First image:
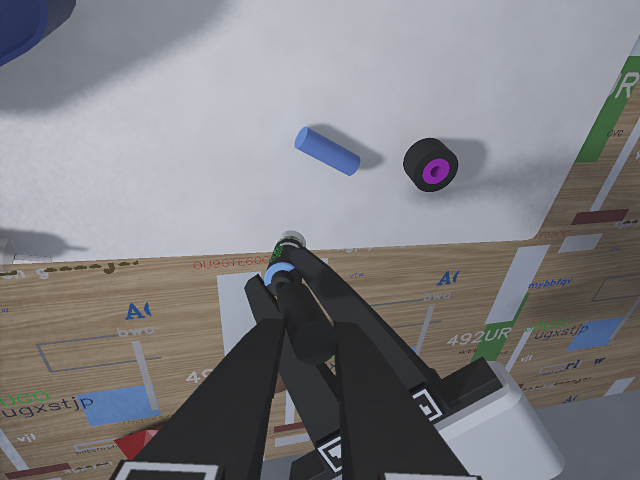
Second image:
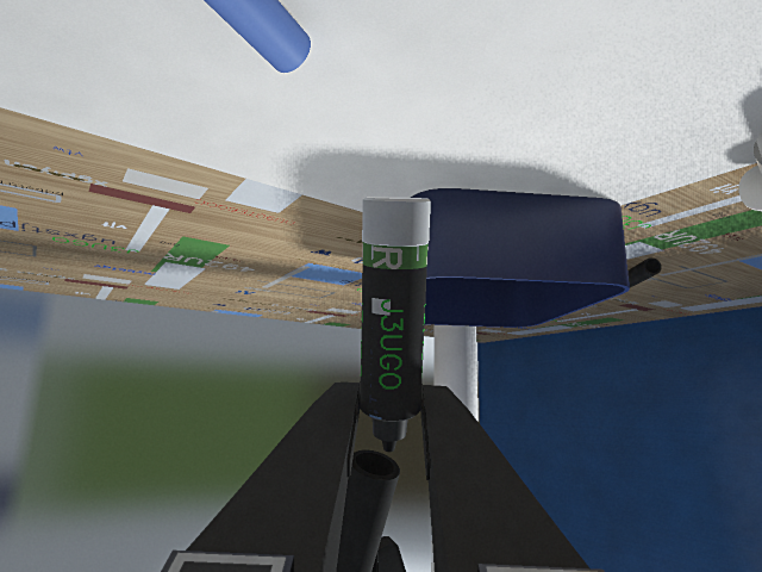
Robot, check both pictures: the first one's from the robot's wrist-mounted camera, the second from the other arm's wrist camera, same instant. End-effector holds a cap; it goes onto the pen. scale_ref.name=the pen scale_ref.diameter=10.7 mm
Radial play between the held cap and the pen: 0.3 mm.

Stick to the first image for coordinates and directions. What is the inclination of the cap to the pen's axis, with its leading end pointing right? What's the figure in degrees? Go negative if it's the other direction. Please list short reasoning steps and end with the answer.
Leading end at (294, 297)
30 mm back along its center line: (306, 323)
If it were straight, that would be at (289, 331)
The difference has a component of 15.2 px right
At about 2.79 px/mm, that's 15.2 / 2.79 = 5.4 mm
Its rear end leans asin(5.4 / 30) = 10° that way, so its leading end points left
Answer: -10
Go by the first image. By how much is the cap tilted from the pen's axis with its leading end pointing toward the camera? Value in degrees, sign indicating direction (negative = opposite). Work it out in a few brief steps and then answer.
Leading end at (294, 297)
30 mm back along its center line: (306, 323)
If it were straight, that would be at (289, 331)
The difference has a component of 10.4 px toward the camera
At about 2.53 px/mm, that's 10.4 / 2.53 = 4.1 mm
Its rear end leans asin(4.1 / 30) = 8° that way, so its leading end points away from the camera
Answer: -8
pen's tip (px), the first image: (280, 291)
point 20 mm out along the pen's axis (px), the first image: (275, 312)
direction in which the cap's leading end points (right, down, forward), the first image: [-0.20, -0.17, 0.96]
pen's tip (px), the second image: (389, 449)
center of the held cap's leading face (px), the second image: (375, 463)
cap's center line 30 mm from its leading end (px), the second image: (349, 555)
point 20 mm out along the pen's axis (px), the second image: (387, 510)
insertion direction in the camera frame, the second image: [0.02, -0.98, -0.20]
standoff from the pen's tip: 1.8 mm
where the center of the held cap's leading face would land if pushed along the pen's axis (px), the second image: (375, 457)
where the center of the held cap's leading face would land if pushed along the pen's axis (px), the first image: (294, 296)
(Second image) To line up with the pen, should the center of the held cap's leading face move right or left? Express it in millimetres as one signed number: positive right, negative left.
3.9
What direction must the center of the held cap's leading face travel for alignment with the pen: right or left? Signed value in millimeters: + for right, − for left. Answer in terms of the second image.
3.9
